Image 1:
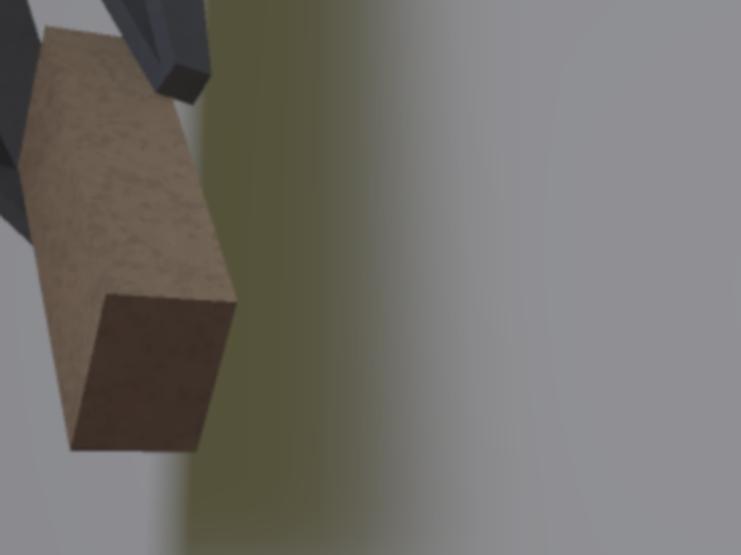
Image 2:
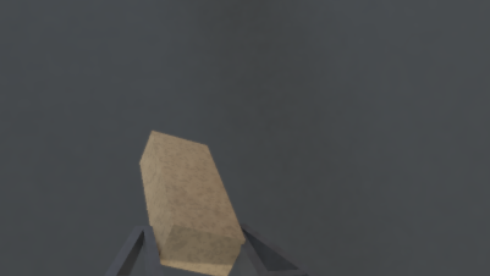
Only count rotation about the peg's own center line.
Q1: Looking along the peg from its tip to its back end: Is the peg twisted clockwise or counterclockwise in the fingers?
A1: Counterclockwise
